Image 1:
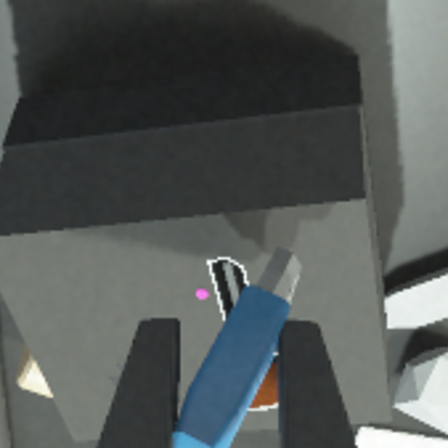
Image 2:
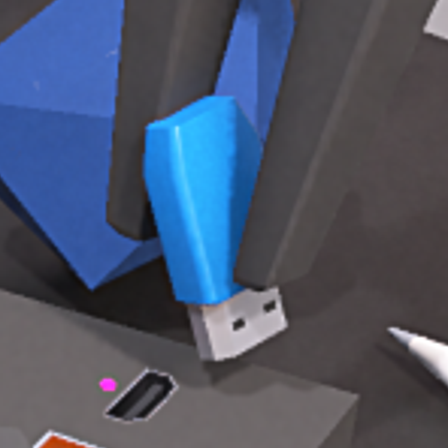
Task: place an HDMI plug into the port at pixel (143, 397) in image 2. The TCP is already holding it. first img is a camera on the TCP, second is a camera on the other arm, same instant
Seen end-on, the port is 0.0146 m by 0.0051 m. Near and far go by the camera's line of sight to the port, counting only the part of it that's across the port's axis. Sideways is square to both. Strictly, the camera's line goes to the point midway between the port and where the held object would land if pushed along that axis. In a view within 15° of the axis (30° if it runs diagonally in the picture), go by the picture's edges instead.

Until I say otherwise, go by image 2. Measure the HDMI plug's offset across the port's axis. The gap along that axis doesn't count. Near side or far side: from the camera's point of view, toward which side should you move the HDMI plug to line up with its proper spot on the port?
Near side
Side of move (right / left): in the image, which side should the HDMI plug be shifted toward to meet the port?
Left
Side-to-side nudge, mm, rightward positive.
-12.7 mm
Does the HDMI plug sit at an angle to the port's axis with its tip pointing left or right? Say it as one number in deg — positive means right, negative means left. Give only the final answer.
+20
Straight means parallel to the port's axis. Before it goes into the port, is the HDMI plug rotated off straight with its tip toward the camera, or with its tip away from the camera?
It's rotated with its tip toward the camera.
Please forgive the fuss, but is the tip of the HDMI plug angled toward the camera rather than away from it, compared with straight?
Yes
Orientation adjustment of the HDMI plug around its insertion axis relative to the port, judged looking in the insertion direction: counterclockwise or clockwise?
counterclockwise
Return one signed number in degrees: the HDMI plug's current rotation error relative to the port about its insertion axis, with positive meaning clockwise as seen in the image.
20
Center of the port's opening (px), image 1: (232, 289)
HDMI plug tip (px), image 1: (282, 278)
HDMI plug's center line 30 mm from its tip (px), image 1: (202, 432)
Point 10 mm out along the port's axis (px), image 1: (229, 334)
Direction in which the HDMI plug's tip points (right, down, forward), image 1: [0.41, -0.68, 0.60]
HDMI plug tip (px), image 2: (248, 341)
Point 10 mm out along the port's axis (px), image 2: (151, 337)
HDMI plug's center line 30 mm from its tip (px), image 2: (198, 143)
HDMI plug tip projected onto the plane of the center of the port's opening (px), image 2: (241, 389)
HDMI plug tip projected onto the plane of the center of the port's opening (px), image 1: (283, 243)
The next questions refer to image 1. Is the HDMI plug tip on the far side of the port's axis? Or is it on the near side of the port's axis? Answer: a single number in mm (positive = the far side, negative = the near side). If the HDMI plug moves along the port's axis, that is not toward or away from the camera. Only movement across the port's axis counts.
-11.5
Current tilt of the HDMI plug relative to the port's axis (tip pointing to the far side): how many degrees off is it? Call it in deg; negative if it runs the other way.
-4
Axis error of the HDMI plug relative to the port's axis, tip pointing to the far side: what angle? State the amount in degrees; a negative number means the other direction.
-4
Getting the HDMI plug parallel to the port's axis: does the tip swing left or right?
Left
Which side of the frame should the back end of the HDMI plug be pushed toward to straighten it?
Right
